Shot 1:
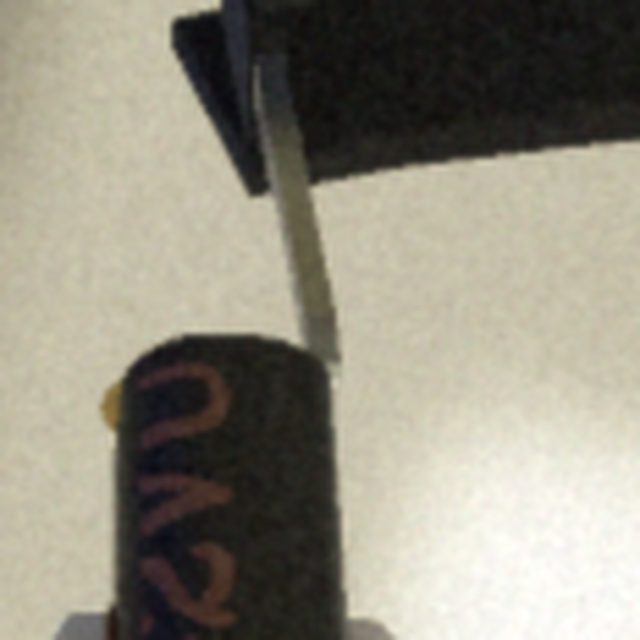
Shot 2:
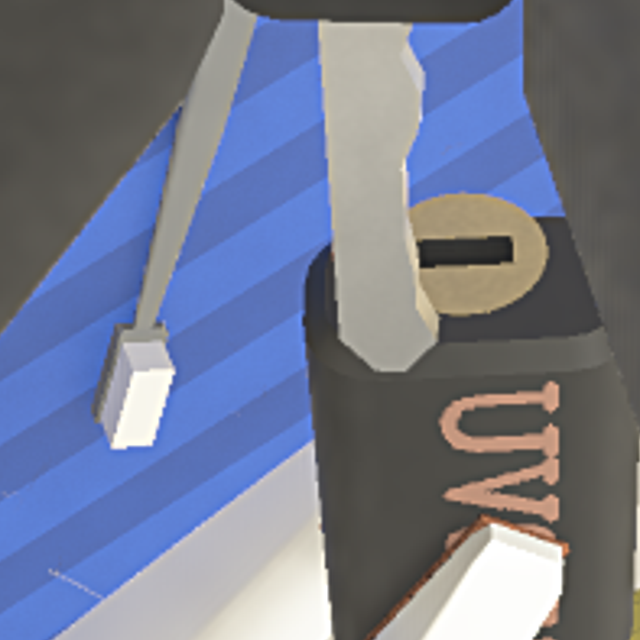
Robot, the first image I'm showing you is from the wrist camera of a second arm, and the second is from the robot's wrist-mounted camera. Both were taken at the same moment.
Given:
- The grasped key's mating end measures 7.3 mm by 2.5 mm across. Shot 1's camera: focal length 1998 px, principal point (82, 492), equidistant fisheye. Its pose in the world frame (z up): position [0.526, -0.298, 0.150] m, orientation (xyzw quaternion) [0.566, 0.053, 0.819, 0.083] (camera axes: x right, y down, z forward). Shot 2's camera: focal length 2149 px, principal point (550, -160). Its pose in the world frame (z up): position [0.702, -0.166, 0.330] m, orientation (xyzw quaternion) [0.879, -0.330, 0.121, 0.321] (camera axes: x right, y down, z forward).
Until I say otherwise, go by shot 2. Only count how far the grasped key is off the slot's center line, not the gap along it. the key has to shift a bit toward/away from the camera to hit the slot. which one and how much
away, 10.9 mm
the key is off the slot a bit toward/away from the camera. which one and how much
toward, 10.9 mm
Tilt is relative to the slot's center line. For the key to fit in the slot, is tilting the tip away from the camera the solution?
Yes
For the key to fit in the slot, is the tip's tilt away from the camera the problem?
No
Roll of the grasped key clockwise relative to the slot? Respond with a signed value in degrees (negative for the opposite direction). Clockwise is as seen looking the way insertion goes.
7
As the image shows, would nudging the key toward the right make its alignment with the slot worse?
No
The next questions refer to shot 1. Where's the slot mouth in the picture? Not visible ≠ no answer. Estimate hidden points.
(182, 408)
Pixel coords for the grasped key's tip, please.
(325, 371)
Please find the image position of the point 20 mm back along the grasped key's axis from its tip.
(287, 179)
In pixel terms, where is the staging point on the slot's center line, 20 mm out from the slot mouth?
(177, 217)
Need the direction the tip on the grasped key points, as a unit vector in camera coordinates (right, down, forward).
[0.09, 0.86, -0.51]
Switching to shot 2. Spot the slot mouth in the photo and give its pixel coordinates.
(463, 252)
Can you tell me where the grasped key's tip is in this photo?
(392, 359)
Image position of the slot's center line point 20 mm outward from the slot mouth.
(457, 59)
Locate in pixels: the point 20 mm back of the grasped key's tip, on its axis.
(381, 143)
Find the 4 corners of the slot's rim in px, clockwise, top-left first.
(412, 240), (512, 235), (514, 264), (413, 269)
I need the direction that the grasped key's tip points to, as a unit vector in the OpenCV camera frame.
[0.01, 0.88, 0.48]
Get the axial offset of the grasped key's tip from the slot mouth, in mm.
0.2
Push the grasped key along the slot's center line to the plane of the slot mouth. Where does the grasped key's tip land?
(392, 361)
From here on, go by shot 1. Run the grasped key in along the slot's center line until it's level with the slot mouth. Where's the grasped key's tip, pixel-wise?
(325, 374)
